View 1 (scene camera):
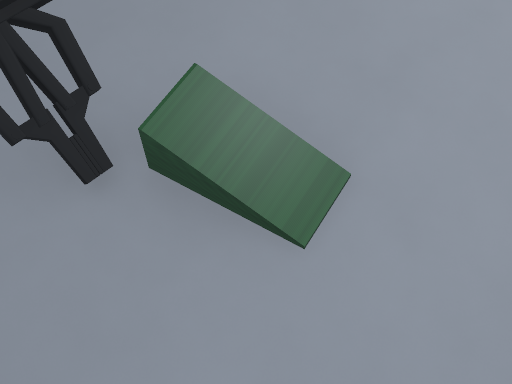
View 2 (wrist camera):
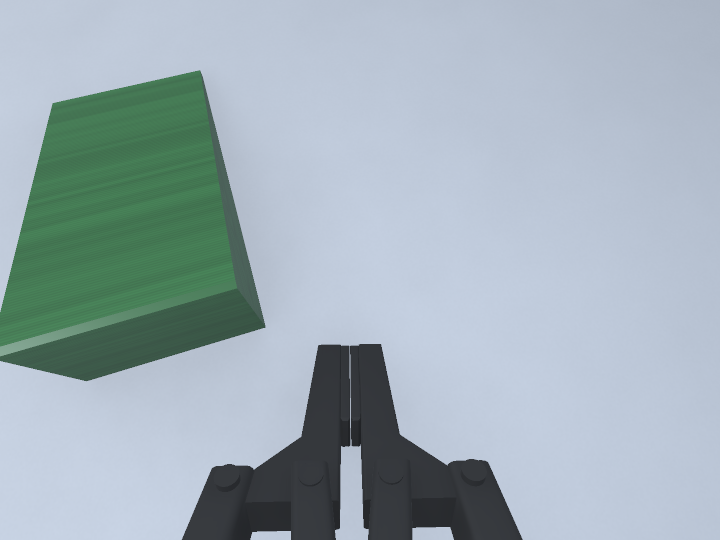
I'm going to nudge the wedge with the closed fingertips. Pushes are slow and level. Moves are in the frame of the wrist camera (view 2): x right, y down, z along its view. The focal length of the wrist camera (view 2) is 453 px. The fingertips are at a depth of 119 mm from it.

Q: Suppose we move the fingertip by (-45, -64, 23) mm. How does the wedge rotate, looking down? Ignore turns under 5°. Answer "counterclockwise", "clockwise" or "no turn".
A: counterclockwise

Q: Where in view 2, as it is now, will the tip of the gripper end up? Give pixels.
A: (209, 140)

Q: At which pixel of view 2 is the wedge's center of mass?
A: (142, 228)

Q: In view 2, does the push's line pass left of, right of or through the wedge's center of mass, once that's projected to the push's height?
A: Right of it
